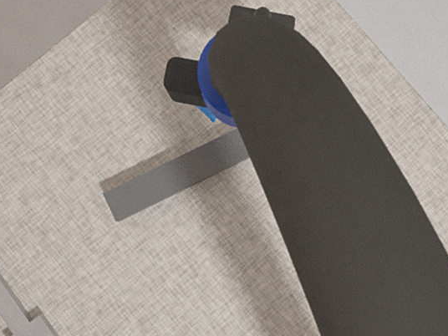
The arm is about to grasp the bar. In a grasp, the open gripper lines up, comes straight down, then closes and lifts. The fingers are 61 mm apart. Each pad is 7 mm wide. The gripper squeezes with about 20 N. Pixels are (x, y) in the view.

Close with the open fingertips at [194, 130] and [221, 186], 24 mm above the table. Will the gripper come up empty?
Yes
